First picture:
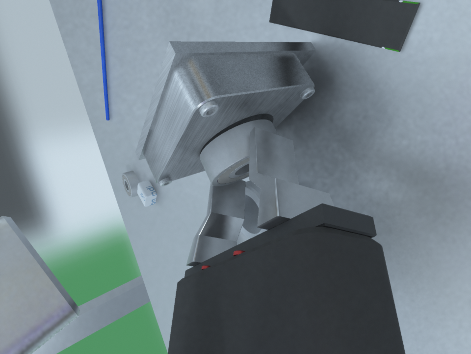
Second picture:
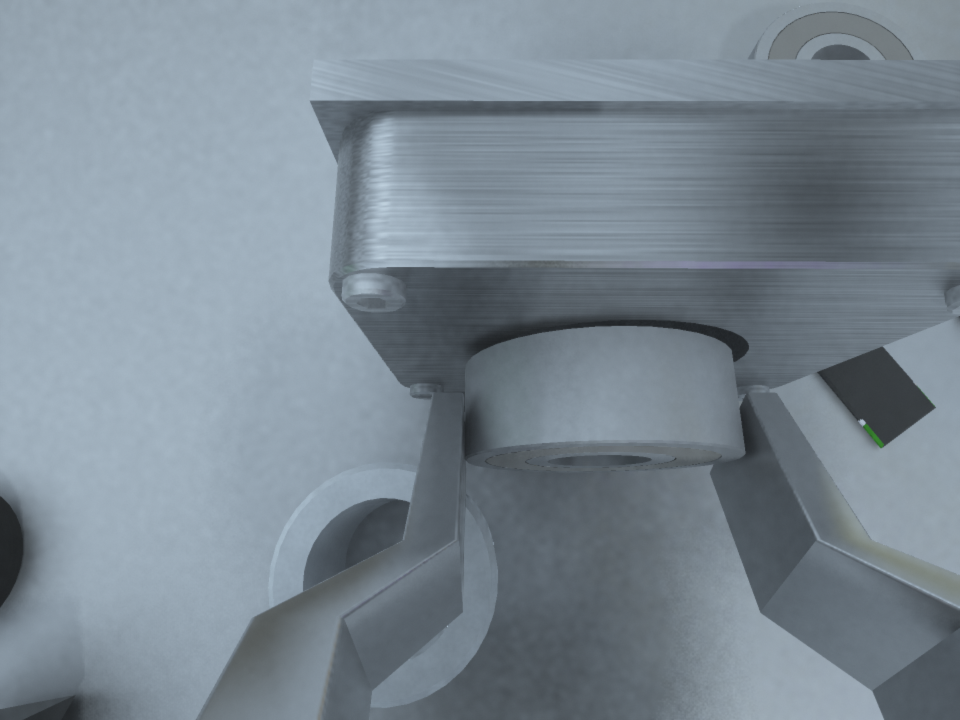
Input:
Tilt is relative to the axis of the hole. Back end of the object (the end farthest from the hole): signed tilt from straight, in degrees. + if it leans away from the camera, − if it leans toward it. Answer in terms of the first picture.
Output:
-2°
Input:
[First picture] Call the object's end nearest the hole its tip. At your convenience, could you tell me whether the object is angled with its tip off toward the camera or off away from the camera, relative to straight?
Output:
Away
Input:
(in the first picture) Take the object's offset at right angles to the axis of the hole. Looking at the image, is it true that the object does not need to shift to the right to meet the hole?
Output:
No
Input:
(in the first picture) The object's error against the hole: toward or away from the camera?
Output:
Away
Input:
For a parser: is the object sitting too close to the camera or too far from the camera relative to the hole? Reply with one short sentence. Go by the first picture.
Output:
It is too far from the camera.
